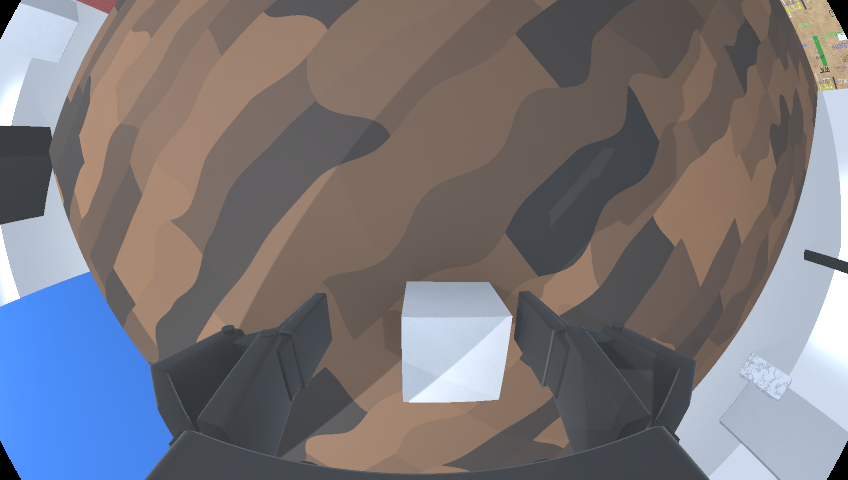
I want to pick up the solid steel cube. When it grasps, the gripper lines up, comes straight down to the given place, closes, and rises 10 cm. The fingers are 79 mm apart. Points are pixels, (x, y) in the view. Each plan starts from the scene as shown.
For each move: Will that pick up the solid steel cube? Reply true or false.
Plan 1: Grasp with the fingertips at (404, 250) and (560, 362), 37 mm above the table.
false
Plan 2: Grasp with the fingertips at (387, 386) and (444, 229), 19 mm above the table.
true
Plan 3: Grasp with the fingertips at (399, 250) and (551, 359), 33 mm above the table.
false
